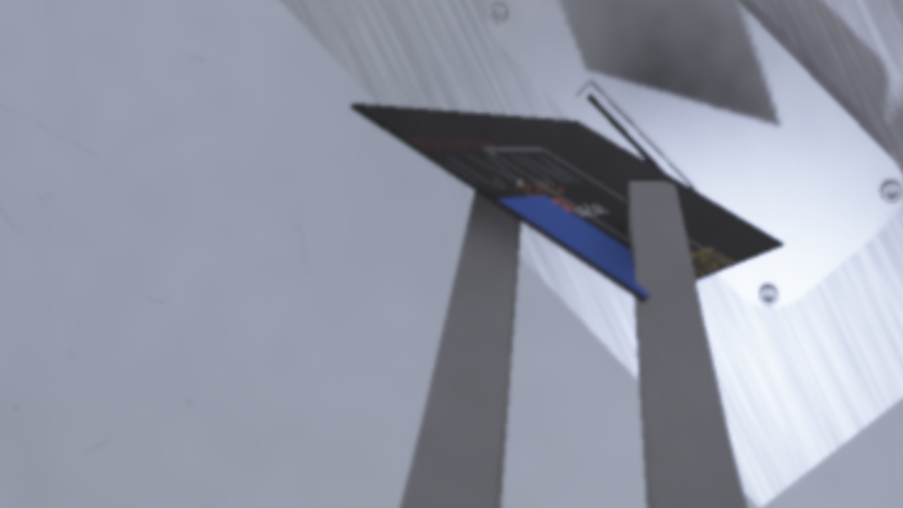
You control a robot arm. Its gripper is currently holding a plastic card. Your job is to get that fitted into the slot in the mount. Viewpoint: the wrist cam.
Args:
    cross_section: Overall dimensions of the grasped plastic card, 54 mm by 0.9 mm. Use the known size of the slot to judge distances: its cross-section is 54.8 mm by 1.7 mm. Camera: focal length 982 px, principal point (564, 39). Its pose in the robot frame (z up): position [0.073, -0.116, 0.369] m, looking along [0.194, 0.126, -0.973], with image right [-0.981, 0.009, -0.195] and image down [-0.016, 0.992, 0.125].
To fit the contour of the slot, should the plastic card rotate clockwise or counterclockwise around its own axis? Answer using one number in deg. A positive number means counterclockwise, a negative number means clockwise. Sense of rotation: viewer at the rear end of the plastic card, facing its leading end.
-20

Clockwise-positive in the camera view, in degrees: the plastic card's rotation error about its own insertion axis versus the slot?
-20°

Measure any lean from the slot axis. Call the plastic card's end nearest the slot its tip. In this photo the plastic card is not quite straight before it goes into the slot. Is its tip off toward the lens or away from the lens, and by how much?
Away from the lens, 8°

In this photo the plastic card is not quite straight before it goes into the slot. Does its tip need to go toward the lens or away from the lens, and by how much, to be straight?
Toward the lens, 8°

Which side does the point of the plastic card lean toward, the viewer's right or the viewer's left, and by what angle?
The viewer's right, 17°

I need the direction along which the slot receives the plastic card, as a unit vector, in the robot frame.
[0.00, 0.00, -1.00]

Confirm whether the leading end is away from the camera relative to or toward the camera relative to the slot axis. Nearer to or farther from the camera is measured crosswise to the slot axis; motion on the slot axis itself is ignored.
Toward

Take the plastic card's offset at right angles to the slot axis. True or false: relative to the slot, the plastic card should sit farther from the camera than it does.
True

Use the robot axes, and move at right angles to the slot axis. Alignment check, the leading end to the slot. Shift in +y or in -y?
+y

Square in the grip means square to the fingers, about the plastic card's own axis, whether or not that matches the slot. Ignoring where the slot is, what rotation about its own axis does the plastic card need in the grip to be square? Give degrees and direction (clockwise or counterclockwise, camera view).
29° counterclockwise
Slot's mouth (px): (665, 176)
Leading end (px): (675, 180)
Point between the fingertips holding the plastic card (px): (575, 190)
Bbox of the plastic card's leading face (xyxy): [581, 123, 779, 243]
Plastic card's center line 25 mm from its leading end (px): (635, 183)
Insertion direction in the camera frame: [0.19, -0.13, 0.97]
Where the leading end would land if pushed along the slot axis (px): (684, 153)
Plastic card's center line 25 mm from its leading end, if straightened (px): (664, 214)
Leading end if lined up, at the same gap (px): (654, 205)
